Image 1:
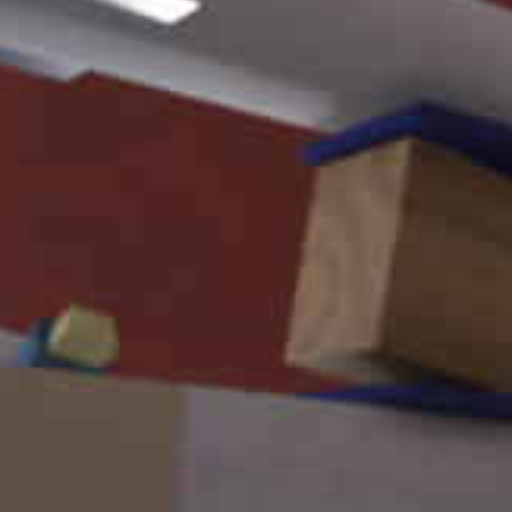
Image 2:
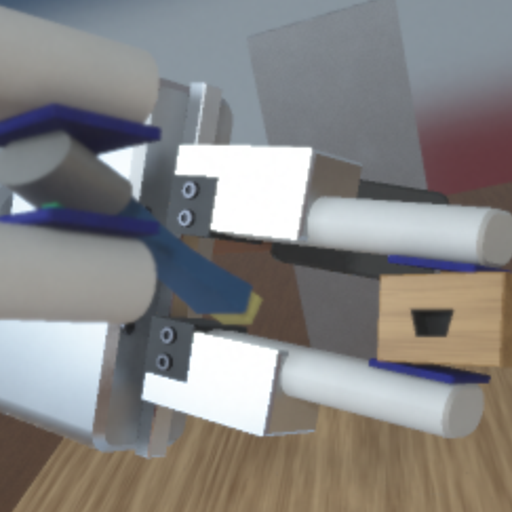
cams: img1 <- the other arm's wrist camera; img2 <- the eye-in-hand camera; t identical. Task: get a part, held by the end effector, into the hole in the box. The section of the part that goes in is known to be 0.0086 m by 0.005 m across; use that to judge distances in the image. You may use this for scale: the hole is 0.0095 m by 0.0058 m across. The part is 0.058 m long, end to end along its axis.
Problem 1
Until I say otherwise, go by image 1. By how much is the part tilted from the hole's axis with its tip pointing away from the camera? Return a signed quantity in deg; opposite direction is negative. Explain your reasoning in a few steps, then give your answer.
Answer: Tip at (92, 327)
10 mm back along its center line: (62, 356)
If it were straight, that would be at (63, 333)
The difference has a component of 8.6 px toward the camera
At about 6.3 px/mm, that's 8.6 / 6.3 = 1.4 mm
Its rear end leans asin(1.4 / 10) = 8° that way, so its tip points away from the camera
Answer: 8
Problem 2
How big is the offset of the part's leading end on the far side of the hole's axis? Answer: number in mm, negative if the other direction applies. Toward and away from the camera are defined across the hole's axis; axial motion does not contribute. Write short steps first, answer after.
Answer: Tip at (92, 327), hole at (400, 290)
Gap along the axis ≈ 63.4 mm
Pushed straight in, it lands at (351, 271)
Its miss has a component of 43.9 px toward the camera
Scale that way ≈ 7.39 px/mm
Offset = 43.9 / 7.39 = 5.9 mm
Answer: -5.9
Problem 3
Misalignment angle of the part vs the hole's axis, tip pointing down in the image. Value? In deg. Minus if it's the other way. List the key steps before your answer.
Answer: Tip at (92, 327)
10 mm back along its center line: (62, 356)
If it were straight, that would be at (63, 333)
The difference has a component of 22.7 px down in the image
At about 6.87 px/mm, that's 22.7 / 6.87 = 3.3 mm
Its rear end leans asin(3.3 / 10) = 19° that way, so its tip points up in the image
Answer: -19
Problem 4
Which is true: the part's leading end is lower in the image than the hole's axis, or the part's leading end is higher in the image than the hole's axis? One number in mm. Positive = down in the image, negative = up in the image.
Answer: -3.0
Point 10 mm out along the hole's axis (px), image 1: (347, 300)
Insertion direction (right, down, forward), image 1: [0.62, 0.03, -0.78]
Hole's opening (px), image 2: (431, 323)
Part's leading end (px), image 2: (240, 312)
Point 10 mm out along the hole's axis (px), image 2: (410, 321)
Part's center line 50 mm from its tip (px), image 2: (66, 184)
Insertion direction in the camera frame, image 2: [0.75, 0.02, 0.66]
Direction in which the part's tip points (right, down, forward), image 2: [0.67, 0.37, 0.64]
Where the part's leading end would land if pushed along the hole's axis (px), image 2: (403, 323)
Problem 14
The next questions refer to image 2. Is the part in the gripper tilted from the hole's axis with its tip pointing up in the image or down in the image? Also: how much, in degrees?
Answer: Down, 21°
